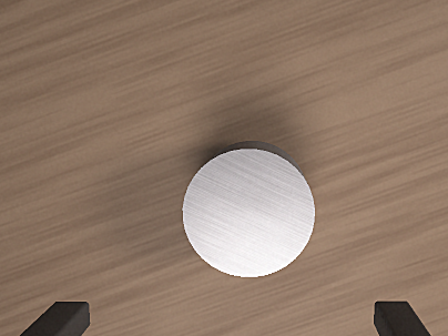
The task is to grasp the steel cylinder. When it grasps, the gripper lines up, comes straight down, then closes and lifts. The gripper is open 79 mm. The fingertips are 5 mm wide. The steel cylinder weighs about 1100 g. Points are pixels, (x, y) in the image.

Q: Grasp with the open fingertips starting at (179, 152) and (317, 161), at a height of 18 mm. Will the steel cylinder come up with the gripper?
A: No.
